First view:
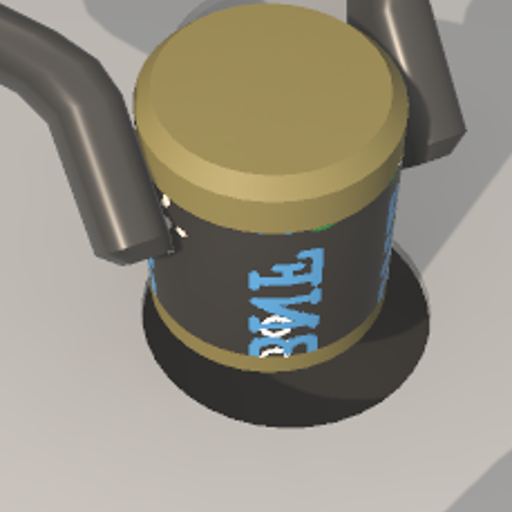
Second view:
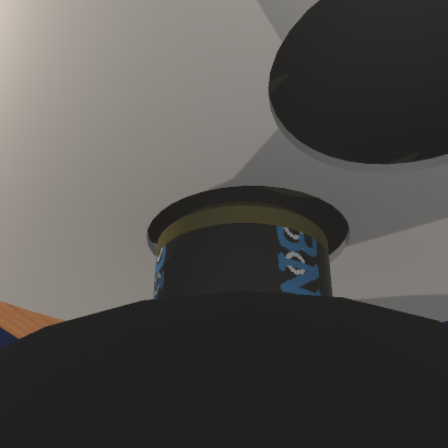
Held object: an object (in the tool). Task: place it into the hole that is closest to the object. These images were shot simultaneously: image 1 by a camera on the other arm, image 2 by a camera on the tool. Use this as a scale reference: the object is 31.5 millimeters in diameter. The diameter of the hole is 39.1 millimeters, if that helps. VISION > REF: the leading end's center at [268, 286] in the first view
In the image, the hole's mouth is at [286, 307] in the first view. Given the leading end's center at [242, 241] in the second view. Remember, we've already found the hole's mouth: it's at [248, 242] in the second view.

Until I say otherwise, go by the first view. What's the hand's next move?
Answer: It's lined up and straight, so guide it straight in.
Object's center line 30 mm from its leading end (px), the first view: [271, 119]
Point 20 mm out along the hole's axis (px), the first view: [291, 204]
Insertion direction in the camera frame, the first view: [-0.05, 0.51, 0.86]
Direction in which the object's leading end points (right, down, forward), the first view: [-0.04, 0.51, 0.86]
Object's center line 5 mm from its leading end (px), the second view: [243, 265]
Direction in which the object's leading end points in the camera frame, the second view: [-0.03, -0.89, 0.46]
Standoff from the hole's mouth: 1.5 mm
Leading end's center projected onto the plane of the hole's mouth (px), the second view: [242, 234]
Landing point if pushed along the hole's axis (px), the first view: [268, 293]
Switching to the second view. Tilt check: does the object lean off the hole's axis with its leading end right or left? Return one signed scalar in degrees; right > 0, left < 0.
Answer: 0.3
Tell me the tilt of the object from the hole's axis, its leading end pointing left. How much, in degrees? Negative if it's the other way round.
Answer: -0.3
